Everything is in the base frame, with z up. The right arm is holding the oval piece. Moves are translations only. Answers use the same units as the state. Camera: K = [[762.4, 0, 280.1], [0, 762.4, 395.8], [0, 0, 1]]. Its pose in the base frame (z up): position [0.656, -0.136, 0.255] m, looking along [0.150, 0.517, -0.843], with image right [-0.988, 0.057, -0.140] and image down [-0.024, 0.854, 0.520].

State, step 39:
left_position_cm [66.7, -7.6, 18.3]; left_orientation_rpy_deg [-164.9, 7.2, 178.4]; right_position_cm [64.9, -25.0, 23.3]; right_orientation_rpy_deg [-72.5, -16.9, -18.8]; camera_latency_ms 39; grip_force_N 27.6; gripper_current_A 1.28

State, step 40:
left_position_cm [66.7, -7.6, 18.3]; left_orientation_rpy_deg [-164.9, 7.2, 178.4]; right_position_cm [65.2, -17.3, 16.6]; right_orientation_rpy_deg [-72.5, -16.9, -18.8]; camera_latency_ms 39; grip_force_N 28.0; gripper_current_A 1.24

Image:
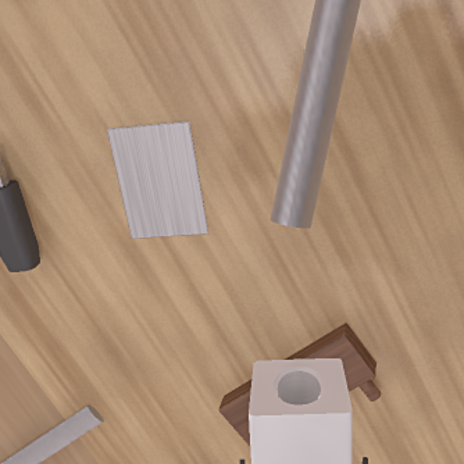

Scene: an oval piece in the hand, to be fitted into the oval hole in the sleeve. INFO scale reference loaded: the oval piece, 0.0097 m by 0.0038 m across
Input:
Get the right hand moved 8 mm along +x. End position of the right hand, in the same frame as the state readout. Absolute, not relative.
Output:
[66.0, -17.3, 16.6]
